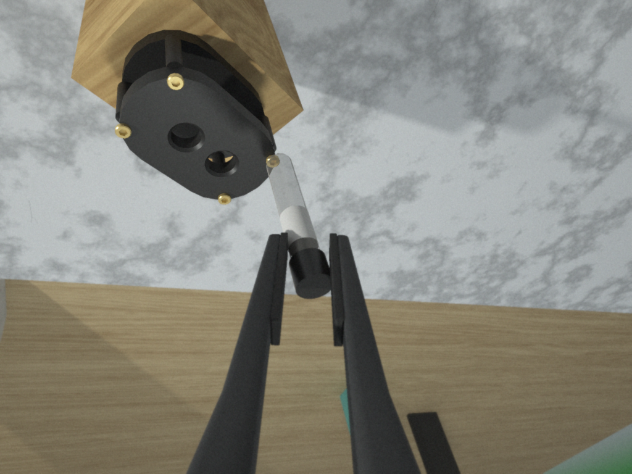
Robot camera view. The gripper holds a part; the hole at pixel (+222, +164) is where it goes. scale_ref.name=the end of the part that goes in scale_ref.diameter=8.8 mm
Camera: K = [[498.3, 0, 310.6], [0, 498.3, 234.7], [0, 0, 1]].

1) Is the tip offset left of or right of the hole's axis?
Right
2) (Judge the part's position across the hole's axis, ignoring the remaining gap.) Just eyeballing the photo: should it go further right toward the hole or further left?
It should go further left.
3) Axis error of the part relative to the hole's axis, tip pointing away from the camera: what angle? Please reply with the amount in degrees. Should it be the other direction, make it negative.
1.2
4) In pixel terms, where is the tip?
x=278, y=162
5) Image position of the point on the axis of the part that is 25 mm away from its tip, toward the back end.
x=293, y=213
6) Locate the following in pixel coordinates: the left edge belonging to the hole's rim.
x=207, y=166
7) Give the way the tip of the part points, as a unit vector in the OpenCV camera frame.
[-0.22, -0.71, 0.66]
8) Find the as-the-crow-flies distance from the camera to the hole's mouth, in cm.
17.4 cm
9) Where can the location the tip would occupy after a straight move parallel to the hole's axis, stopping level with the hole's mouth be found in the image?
x=276, y=154
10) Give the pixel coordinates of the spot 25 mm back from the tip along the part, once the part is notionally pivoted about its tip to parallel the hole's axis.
x=292, y=214
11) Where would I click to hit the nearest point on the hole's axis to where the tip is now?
x=223, y=173
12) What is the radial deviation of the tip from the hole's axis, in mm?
19
